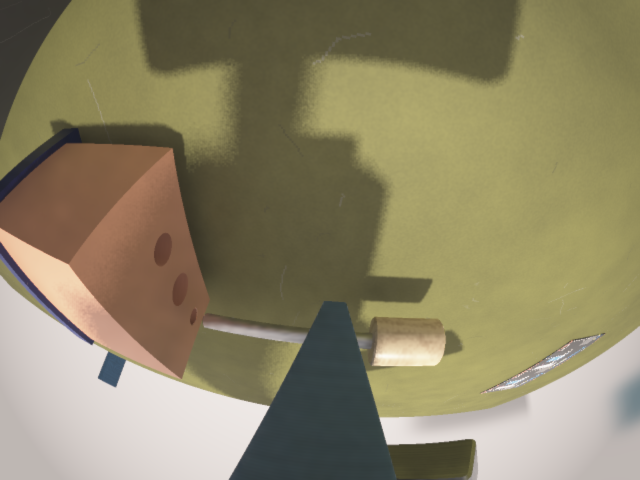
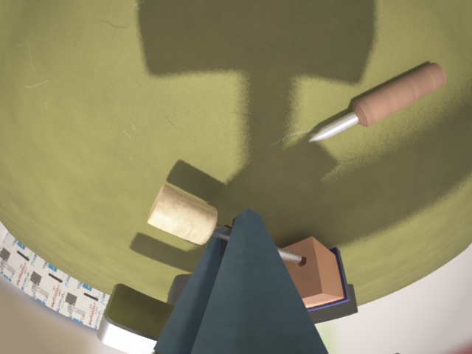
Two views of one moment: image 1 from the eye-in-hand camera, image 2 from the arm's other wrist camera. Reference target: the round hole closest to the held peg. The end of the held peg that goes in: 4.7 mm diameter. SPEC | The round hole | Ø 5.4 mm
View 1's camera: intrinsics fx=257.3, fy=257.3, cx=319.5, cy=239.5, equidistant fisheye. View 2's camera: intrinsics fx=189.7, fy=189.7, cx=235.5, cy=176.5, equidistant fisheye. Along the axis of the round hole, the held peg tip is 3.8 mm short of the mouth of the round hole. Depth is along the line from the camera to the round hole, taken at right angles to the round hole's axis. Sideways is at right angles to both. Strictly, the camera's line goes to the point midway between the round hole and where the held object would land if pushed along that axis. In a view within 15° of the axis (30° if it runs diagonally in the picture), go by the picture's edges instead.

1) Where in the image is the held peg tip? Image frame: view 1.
[204, 319]
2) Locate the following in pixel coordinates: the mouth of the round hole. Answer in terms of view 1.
[193, 316]
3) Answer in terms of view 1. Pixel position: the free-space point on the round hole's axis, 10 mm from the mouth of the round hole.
[223, 324]
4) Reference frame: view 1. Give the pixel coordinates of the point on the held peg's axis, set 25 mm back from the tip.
[282, 333]
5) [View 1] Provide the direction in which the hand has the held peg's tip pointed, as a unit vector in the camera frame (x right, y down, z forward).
[-0.99, -0.07, 0.08]
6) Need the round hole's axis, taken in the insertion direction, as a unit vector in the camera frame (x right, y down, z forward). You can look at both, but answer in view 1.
[-0.98, -0.19, -0.05]
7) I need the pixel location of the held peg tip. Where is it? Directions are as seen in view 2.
[298, 259]
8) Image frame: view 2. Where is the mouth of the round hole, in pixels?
[301, 261]
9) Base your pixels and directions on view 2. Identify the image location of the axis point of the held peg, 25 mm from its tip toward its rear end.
[261, 247]
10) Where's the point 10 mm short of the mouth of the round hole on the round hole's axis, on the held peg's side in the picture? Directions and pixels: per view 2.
[292, 256]
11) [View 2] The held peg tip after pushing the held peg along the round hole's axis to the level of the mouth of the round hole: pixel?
[302, 260]
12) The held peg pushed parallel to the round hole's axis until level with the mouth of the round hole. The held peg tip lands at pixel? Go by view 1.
[194, 316]
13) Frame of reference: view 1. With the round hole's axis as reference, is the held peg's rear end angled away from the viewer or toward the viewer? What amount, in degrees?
toward, 9.4°
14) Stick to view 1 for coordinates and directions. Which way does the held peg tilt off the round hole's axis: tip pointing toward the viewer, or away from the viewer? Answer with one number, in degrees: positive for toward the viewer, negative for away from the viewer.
-9.4
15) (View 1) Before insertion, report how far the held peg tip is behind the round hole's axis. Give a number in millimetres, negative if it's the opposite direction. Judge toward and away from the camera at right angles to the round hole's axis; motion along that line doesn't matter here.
0.2
